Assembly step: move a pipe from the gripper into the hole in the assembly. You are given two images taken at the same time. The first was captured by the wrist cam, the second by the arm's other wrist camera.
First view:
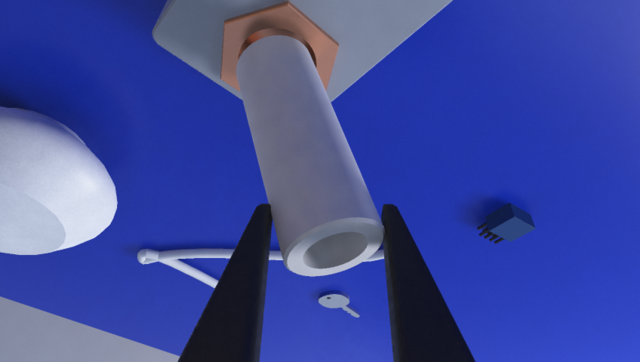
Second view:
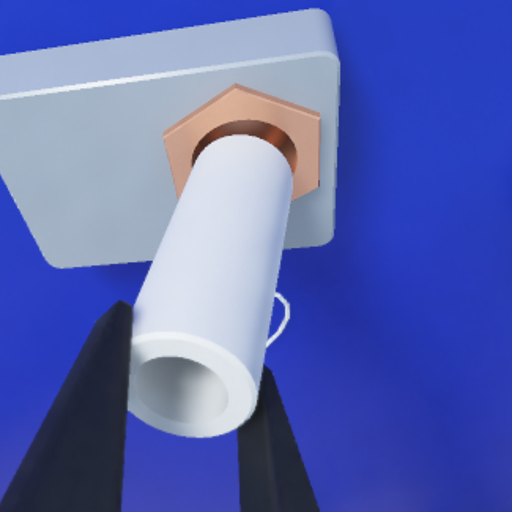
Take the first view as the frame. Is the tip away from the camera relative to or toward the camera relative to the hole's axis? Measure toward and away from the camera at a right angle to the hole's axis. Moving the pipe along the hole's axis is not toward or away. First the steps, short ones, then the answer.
The first view: tip at (274, 69), hole at (277, 63)
The second view: tip at (241, 182), hole at (244, 163)
Let g be the gap along the axis, d the offset away from the first view's camera, and s the offset to the right in the first view
s ≈ -0.9 mm
In the first view it looks 2.1 mm out along the axis: 0.57 g + 0.82 d = 2.1
In the second view it looks 5.3 mm out along the axis: 0.66 g - 0.44 d - 0.62 s = 5.3
Solving: g = 6.1 mm, d = -1.7 mm
So: toward
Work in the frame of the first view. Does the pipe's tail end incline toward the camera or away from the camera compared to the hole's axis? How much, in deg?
0 deg
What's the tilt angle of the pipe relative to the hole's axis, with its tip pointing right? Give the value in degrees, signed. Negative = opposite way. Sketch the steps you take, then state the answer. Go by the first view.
Tip at (274, 69)
50 mm back along its center line: (307, 166)
If it were straight, that would be at (261, 163)
The difference has a component of 45.7 px right
At about 3.2 px/mm, that's 45.7 / 3.2 = 14.3 mm
Its tail end leans asin(14.3 / 50) = 17° that way, so its tip points left
So: -17
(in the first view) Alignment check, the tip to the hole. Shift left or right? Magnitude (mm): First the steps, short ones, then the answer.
Tip at (274, 69), hole at (277, 63)
Gap along the axis ≈ 6.1 mm
Pushed straight in, it lands at (275, 59)
Its miss has a component of 2.3 px left
Scale that way ≈ 2.56 px/mm
Offset = 2.3 / 2.56 = 0.9 mm
So: right, 0.9 mm
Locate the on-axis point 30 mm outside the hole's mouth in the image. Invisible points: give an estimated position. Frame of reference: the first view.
(271, 113)
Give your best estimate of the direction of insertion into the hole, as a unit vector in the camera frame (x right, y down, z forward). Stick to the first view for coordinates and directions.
[0.02, -0.76, 0.65]
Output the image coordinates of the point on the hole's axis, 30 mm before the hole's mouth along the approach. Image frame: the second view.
(246, 239)
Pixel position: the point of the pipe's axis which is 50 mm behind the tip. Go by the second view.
(210, 289)
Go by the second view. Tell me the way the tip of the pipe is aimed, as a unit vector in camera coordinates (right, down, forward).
[0.23, -0.64, 0.74]
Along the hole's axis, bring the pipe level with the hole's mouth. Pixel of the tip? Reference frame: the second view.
(241, 168)
